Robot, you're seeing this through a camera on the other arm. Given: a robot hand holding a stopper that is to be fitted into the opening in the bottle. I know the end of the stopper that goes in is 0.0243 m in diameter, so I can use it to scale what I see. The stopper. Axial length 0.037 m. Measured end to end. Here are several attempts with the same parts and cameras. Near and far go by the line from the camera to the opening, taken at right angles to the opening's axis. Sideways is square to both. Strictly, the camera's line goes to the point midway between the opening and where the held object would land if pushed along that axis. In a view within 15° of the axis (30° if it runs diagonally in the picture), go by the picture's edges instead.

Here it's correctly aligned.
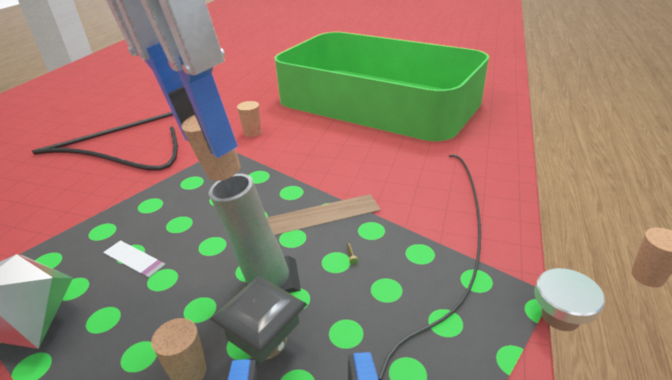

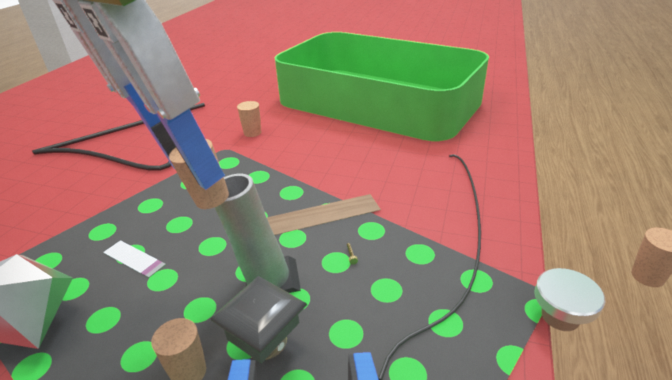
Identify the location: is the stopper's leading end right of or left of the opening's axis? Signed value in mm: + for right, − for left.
-13.5
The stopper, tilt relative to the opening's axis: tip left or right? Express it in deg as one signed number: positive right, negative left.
0
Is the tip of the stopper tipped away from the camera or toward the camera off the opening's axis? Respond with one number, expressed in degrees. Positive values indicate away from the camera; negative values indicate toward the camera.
0
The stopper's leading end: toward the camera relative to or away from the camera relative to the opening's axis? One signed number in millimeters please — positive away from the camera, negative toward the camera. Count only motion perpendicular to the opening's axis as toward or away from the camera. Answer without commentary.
-5.0
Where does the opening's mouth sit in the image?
[230, 186]

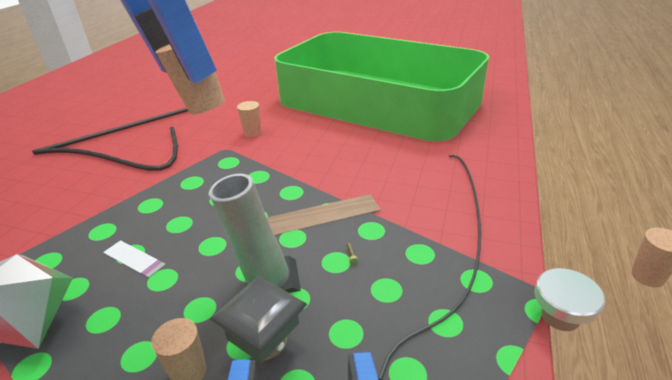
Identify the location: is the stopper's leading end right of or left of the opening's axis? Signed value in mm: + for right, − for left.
5.2
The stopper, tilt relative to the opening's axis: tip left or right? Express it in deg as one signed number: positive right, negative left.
3
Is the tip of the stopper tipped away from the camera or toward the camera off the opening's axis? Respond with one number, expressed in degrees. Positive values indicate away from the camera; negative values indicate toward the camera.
-7
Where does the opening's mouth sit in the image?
[230, 186]

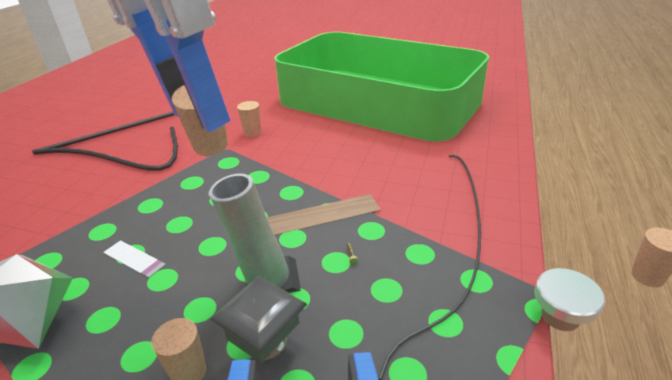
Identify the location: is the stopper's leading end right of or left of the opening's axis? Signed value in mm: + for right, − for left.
-1.4
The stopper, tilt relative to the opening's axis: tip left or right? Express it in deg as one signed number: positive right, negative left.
-4
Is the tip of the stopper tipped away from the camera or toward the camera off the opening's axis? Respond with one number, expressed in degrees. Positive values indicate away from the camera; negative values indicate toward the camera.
14
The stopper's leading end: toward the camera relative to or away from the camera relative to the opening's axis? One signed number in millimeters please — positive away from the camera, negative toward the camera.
3.6
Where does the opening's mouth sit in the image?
[230, 186]

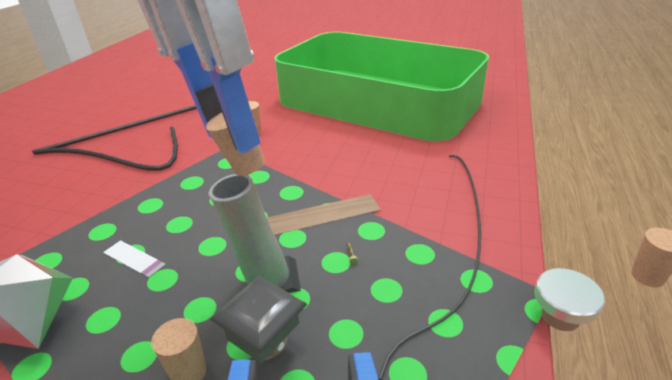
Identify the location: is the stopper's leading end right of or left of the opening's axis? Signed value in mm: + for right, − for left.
16.4
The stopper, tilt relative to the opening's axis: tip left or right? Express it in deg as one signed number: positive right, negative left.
6
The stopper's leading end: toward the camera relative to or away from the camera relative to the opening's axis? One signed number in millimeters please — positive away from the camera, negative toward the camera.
6.8
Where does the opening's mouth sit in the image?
[230, 186]

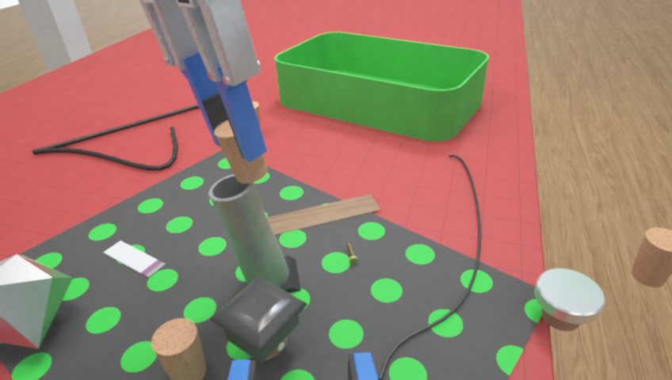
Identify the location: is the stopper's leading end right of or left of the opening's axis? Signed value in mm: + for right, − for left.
15.9
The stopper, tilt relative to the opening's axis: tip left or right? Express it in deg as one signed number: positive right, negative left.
0
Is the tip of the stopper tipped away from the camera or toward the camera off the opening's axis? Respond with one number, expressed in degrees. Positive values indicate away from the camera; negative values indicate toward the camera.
0
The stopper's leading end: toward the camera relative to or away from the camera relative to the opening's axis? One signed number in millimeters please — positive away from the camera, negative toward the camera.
5.5
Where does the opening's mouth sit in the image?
[230, 186]

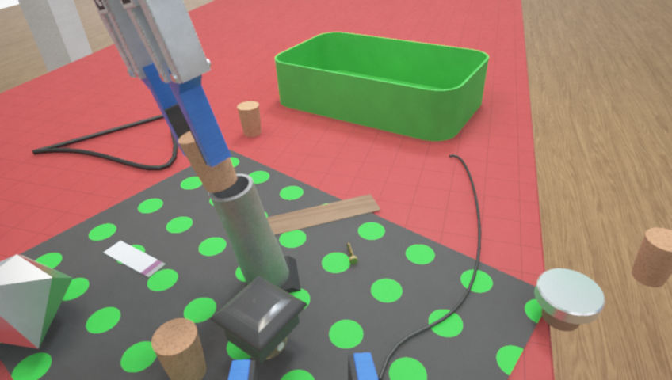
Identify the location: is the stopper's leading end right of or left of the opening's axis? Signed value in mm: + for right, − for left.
-4.5
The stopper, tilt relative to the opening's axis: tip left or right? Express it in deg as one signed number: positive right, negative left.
2
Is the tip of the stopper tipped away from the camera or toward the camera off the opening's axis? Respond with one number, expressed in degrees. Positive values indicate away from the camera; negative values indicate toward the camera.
-7
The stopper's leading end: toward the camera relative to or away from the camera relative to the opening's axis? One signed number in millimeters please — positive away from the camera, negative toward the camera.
3.4
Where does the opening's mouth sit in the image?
[230, 186]

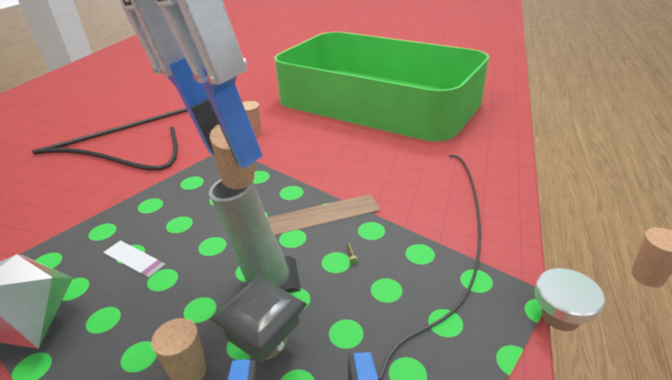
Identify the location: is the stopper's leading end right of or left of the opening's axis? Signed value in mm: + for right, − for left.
6.7
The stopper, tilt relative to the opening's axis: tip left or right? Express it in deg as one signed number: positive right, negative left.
-9
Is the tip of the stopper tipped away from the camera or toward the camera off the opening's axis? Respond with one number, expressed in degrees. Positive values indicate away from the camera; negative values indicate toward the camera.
16
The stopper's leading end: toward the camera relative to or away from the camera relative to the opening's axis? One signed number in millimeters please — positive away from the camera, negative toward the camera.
2.1
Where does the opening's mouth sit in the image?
[230, 186]
